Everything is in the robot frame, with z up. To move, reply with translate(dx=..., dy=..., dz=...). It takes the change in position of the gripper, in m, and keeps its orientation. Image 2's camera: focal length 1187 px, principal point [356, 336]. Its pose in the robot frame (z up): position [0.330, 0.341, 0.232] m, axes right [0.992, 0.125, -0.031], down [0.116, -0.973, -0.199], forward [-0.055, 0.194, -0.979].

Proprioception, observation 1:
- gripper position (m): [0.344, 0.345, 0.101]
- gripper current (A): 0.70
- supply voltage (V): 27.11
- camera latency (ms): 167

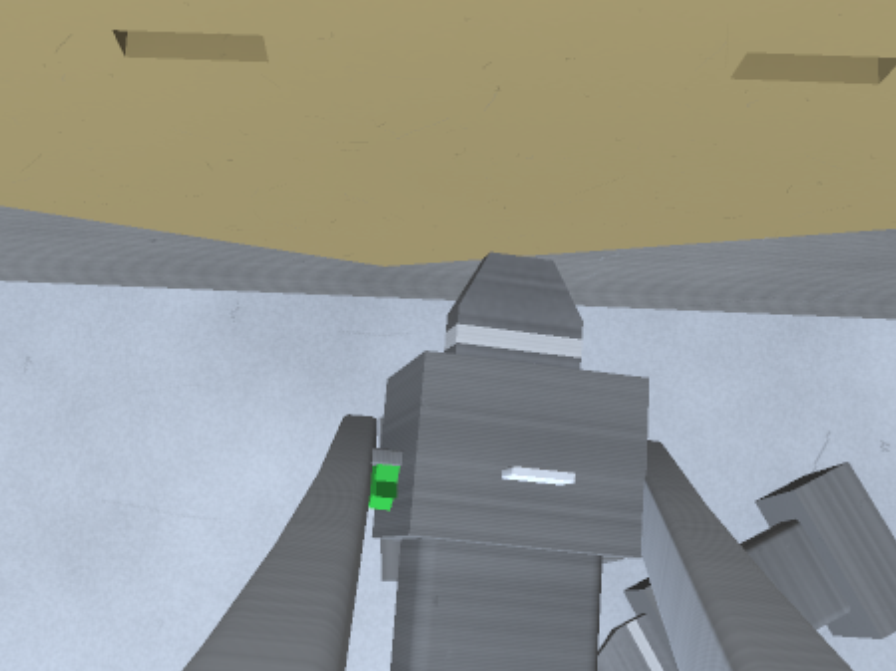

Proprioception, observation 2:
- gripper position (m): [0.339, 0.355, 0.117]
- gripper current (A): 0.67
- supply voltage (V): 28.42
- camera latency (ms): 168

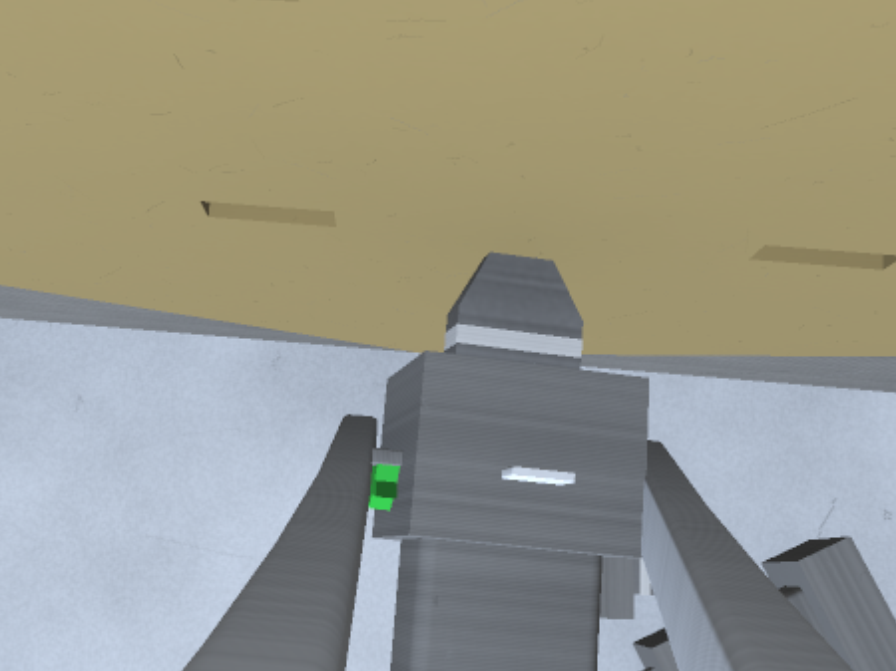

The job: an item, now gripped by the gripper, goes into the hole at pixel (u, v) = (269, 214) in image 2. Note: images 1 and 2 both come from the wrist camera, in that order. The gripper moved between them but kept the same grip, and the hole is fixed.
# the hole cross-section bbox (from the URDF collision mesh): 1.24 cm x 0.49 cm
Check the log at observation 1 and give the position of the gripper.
[0.344, 0.345, 0.101]
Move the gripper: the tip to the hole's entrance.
translate(dx=-0.024, dy=0.001, dz=0.004)
